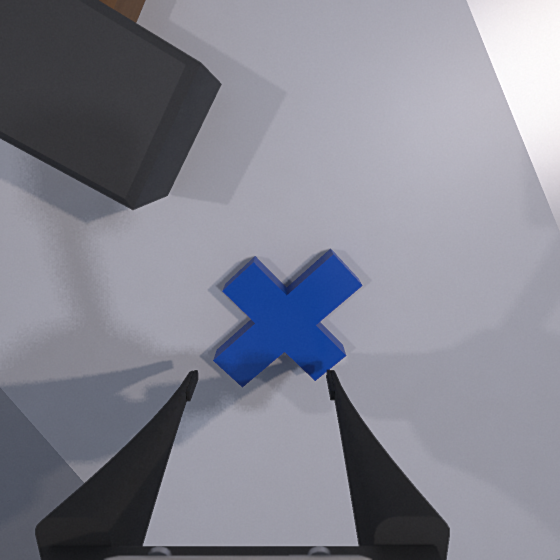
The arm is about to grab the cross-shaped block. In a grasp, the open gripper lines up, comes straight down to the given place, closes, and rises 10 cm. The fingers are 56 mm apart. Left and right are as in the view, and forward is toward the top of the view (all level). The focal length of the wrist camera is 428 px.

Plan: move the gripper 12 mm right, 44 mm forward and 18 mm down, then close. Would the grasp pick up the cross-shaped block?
No

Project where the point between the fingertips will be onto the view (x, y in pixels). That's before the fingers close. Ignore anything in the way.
(289, 266)

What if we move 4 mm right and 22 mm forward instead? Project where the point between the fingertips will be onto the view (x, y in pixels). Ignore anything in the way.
(270, 326)

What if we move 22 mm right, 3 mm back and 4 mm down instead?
(312, 375)

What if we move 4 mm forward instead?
(262, 365)

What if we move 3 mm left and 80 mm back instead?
(257, 518)
